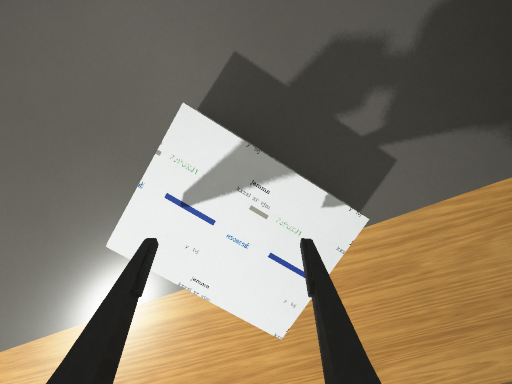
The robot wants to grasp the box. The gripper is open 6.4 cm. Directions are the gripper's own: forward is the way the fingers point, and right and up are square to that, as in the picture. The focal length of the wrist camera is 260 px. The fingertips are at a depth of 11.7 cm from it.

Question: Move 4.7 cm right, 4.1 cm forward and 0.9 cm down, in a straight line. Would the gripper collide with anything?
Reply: Yes

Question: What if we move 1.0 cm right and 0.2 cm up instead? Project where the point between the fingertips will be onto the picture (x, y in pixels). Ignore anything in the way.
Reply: (250, 239)

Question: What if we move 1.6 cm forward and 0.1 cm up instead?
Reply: (231, 213)

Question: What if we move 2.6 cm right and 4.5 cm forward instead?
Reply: (279, 178)

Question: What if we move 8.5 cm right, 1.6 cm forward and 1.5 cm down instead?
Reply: (390, 234)
